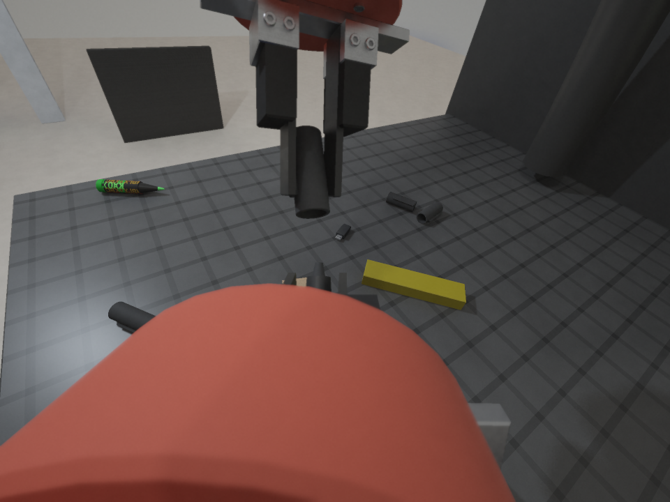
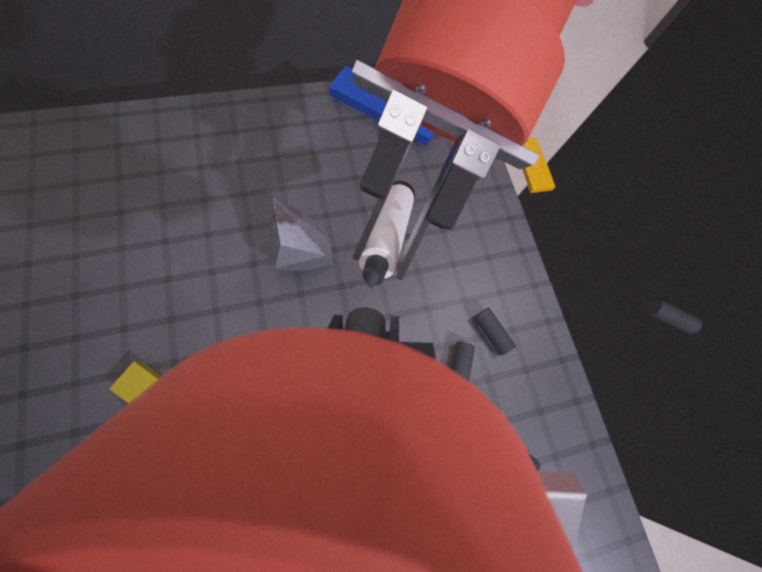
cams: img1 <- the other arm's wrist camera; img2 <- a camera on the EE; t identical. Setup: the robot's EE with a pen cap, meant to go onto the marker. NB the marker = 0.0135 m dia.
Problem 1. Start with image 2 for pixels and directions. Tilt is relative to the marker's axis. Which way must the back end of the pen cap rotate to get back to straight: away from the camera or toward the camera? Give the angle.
Away from the camera, 3°
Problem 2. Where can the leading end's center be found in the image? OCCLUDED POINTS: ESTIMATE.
(366, 321)
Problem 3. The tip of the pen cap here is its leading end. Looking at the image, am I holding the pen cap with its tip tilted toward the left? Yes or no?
Yes
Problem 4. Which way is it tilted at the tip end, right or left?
left
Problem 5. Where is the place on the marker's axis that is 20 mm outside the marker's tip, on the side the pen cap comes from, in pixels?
(361, 311)
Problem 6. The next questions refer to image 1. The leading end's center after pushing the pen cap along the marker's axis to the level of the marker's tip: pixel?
(311, 262)
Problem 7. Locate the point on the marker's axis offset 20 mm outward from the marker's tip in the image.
(319, 225)
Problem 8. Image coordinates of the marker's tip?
(319, 263)
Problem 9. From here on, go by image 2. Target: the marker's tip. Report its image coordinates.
(370, 285)
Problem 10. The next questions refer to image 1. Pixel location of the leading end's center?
(313, 214)
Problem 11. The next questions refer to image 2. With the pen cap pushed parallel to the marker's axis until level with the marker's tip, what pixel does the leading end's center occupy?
(377, 285)
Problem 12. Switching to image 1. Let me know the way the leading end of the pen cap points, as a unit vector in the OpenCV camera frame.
[0.11, 0.98, -0.16]
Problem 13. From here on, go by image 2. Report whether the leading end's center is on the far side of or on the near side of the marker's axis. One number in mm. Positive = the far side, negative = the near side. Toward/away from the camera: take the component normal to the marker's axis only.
-1.0
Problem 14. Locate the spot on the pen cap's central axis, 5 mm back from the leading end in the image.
(365, 329)
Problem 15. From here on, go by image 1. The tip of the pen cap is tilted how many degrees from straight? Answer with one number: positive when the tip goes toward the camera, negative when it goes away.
-3°
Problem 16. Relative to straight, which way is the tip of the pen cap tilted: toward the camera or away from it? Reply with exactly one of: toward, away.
away
